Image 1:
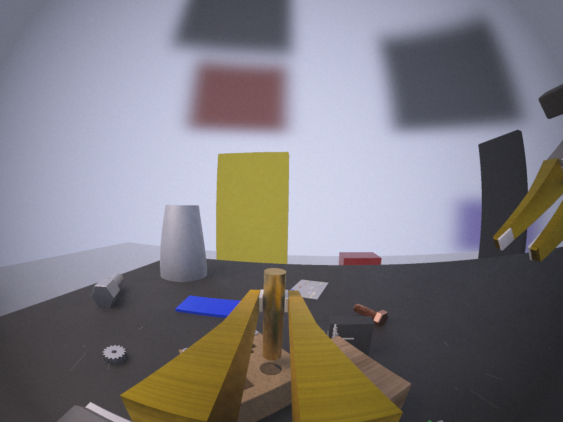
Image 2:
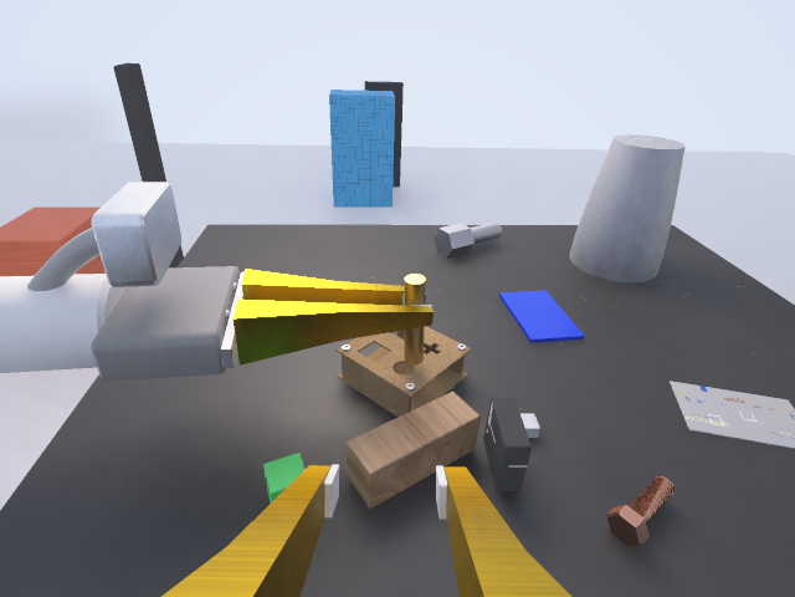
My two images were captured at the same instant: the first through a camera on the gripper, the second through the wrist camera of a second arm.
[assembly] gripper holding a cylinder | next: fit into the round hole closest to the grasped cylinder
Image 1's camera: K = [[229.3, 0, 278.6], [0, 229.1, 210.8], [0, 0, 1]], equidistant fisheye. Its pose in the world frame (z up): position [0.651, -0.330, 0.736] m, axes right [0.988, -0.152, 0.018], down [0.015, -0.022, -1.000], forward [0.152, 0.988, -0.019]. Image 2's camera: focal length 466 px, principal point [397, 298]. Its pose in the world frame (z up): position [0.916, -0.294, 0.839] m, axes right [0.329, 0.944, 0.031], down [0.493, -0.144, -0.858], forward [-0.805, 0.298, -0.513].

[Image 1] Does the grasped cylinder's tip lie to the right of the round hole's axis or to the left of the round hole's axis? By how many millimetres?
right, 1 mm
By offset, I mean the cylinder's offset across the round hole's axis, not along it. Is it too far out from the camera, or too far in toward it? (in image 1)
Too far out from the camera, 7 mm.
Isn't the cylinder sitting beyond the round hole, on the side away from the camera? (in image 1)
Yes
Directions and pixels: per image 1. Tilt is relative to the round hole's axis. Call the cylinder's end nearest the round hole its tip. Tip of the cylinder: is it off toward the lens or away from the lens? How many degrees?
Away from the lens, 2°
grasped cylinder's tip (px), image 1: [271, 354]
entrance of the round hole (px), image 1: [271, 368]
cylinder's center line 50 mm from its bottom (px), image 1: [274, 295]
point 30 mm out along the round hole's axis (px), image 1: [271, 335]
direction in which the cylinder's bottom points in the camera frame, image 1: [-0.04, 1.00, 0.06]
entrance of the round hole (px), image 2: [403, 367]
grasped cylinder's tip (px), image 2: [413, 358]
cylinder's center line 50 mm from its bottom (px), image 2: [414, 301]
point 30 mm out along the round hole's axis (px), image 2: [405, 334]
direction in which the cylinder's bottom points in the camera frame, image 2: [0.01, 0.84, 0.54]
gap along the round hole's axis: 8 mm
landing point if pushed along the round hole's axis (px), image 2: [413, 367]
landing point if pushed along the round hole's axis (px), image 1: [271, 362]
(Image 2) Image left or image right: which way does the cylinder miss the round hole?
Image right
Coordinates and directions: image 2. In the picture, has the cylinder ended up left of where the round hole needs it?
No
